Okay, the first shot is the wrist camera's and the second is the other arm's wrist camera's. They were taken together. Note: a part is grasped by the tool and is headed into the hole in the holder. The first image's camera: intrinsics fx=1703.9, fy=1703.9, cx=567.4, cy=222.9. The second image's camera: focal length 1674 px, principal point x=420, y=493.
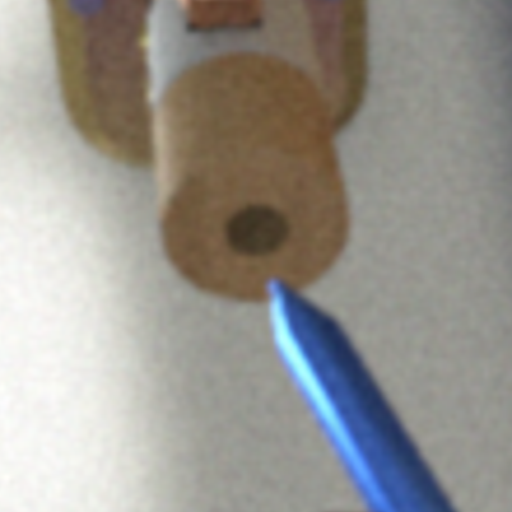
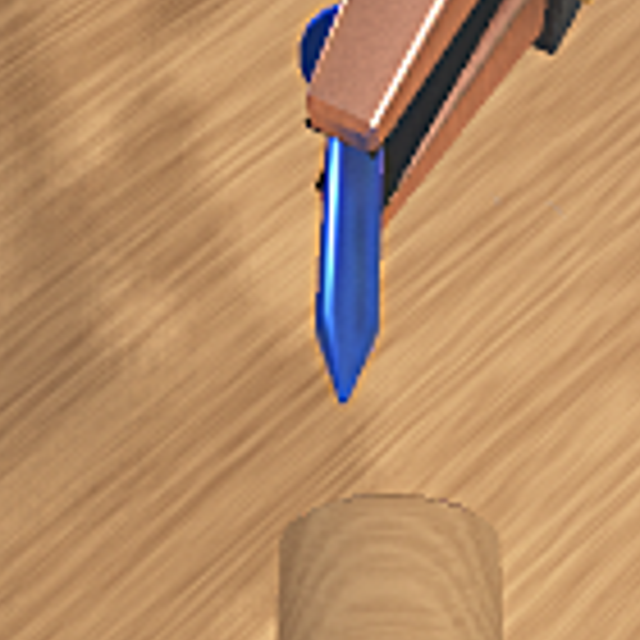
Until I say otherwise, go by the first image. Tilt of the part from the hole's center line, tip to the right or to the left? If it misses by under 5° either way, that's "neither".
left

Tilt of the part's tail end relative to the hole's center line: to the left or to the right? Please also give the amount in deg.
right, 14.2°

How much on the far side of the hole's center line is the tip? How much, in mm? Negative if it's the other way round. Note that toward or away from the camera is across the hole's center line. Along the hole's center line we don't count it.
-4

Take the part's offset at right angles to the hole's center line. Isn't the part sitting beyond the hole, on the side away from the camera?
No
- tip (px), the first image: x=277, y=283
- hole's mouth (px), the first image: x=257, y=230
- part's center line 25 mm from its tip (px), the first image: x=386, y=468
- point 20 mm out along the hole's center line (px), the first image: x=275, y=367
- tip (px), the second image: x=343, y=400
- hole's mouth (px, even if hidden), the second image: x=390, y=542
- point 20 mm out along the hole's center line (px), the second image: x=392, y=331
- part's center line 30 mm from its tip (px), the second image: x=353, y=178
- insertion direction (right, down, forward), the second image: [0.00, 0.89, -0.45]
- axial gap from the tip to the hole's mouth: 14 mm
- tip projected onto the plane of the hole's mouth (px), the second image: x=339, y=546
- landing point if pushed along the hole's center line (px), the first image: x=264, y=194
